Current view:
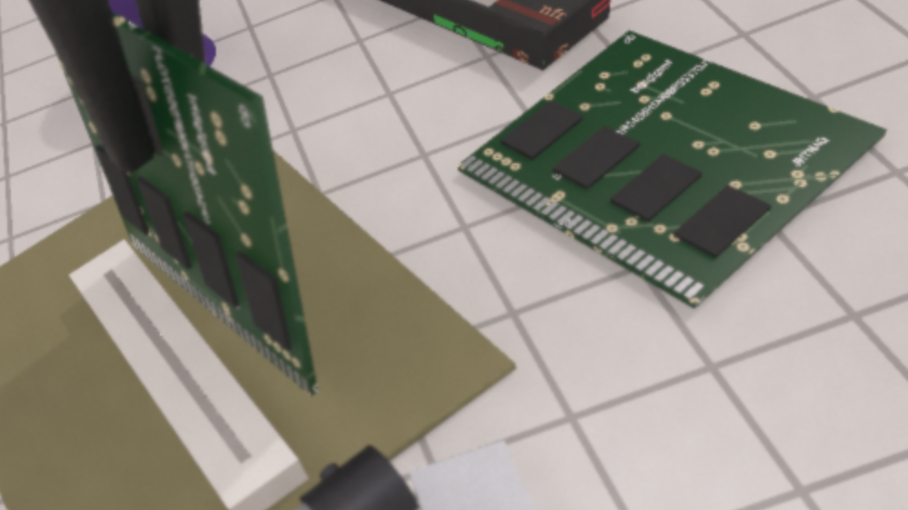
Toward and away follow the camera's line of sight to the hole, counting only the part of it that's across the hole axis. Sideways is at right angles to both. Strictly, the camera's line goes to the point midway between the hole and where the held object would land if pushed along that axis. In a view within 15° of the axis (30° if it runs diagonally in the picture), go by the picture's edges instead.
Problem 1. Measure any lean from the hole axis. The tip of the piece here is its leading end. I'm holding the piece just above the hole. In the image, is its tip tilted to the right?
No
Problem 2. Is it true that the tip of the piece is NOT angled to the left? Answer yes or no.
no
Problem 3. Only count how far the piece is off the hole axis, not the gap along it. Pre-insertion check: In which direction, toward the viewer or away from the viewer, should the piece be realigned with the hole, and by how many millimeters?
Toward the viewer, 2.1 mm
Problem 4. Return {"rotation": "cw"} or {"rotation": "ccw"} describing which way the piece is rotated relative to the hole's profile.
{"rotation": "ccw"}
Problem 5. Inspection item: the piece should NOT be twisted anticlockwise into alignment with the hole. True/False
True
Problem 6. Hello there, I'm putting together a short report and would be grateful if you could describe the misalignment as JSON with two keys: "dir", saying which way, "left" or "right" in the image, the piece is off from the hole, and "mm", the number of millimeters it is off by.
{"dir": "right", "mm": 11.6}
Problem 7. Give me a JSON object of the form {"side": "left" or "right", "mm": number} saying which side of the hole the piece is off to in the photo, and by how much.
{"side": "right", "mm": 11.6}
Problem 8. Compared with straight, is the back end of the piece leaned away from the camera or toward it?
Away from the camera
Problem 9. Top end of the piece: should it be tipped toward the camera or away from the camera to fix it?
toward
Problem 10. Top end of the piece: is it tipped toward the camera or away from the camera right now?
away
